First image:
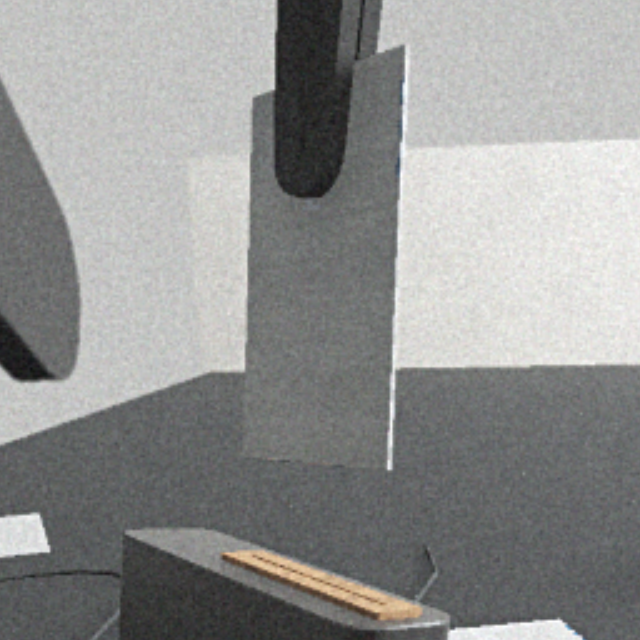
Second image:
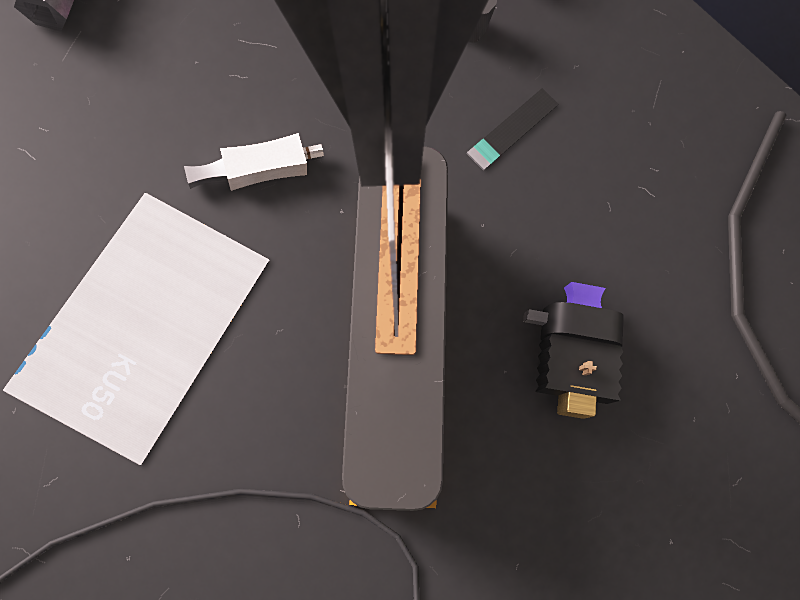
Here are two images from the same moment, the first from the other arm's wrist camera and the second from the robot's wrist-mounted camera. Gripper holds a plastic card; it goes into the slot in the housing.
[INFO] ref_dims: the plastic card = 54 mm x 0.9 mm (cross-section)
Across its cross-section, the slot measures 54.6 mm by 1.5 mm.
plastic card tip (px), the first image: [310, 463]
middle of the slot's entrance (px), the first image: [312, 578]
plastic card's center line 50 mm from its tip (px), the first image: [318, 240]
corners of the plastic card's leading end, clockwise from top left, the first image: [245, 457], [248, 457], [386, 470], [383, 470]
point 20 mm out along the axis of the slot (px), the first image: [318, 491]
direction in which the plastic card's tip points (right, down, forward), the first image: [-0.04, 0.99, 0.12]
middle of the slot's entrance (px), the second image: [399, 250]
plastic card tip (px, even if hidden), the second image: [393, 239]
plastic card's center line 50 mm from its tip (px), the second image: [390, 164]
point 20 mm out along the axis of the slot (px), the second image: [398, 226]
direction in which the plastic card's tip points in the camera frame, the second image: [0.00, 0.21, 0.98]
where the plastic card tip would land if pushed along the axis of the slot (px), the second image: [394, 268]
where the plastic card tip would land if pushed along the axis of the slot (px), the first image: [302, 572]
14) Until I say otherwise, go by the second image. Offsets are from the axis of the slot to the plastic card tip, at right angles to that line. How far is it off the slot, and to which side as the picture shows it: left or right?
1.6 mm to the left
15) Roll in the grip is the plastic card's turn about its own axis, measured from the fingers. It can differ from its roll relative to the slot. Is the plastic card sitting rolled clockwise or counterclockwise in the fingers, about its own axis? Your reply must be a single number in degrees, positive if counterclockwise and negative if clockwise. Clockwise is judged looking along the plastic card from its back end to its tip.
0
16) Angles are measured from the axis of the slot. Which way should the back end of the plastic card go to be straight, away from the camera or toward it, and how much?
Away from the camera, 4 degrees.
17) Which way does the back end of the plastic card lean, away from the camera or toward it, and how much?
Toward the camera, 4 degrees.
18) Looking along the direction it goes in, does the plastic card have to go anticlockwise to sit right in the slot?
No
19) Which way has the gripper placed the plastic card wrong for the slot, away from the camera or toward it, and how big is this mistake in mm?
Toward the camera, 5.9 mm.
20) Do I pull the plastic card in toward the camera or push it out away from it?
Push it out away from the camera, 5.9 mm.
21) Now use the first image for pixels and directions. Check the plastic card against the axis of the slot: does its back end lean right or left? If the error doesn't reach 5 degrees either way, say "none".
none
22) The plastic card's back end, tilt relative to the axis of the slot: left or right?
left
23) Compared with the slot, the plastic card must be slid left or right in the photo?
Right
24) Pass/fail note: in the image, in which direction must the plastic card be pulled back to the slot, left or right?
Right
